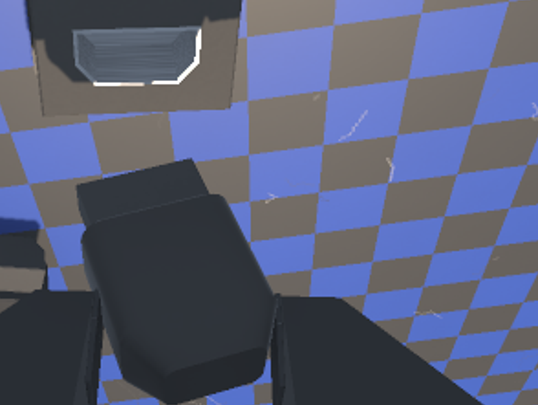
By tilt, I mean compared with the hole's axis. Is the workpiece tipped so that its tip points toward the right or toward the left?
Its tip points toward the left.
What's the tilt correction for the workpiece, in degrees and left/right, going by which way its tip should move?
13° right
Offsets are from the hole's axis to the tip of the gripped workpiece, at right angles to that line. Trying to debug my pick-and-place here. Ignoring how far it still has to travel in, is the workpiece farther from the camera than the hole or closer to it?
Farther
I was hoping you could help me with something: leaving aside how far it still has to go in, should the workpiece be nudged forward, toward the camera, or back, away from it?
forward
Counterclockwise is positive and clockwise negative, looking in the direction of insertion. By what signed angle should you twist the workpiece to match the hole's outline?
-2°
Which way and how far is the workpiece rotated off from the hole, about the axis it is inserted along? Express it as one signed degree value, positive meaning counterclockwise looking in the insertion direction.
+2°
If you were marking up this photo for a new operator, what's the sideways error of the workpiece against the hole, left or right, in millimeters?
Left, 2.6 mm
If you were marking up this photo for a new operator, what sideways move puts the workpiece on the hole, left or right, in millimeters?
Right, 2.6 mm
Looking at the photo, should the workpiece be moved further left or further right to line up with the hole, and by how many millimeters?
Further right, 2.6 mm
